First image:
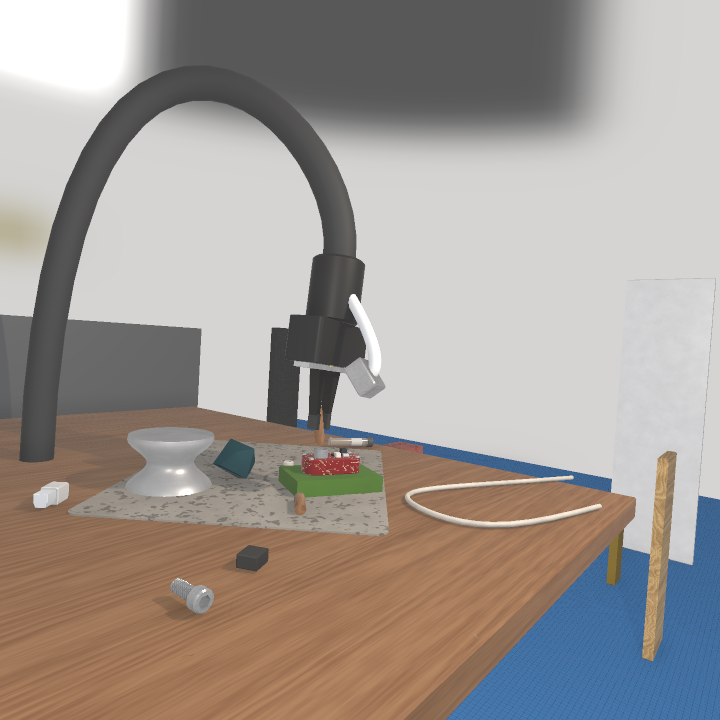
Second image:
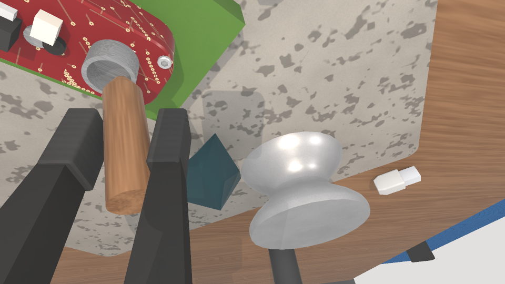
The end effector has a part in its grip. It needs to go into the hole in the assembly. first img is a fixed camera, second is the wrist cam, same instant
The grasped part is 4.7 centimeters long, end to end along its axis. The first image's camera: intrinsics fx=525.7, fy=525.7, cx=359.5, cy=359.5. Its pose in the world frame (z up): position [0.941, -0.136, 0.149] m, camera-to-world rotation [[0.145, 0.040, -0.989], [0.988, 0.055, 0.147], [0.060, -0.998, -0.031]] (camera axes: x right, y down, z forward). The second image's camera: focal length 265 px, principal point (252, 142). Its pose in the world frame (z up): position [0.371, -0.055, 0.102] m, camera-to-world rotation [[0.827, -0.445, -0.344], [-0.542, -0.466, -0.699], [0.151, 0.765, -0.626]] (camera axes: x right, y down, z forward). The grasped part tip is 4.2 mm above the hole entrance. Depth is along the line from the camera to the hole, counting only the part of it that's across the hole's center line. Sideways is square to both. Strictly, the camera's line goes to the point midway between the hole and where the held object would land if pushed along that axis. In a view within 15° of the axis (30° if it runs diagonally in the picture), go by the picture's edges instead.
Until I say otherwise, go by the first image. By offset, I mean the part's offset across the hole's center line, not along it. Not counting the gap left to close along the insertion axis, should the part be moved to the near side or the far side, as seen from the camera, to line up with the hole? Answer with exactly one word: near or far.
far
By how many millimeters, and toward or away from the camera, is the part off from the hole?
5 mm toward the camera.
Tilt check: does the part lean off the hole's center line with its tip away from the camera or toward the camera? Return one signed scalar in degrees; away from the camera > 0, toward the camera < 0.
8
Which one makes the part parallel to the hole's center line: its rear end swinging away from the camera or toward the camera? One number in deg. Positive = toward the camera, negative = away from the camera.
-8
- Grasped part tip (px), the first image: (320, 445)
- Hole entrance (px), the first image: (321, 448)
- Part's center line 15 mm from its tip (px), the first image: (319, 433)
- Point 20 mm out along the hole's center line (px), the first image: (322, 432)
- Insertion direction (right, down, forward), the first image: [-0.06, 1.00, 0.03]
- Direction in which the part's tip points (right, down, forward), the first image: [0.07, 0.98, 0.18]
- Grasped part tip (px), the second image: (121, 81)
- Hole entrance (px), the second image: (109, 77)
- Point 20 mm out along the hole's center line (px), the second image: (97, 117)
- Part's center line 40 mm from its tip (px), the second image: (131, 179)
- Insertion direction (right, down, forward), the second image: [-0.15, -0.76, 0.63]
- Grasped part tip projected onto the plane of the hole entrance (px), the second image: (123, 73)
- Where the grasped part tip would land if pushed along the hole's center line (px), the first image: (319, 449)
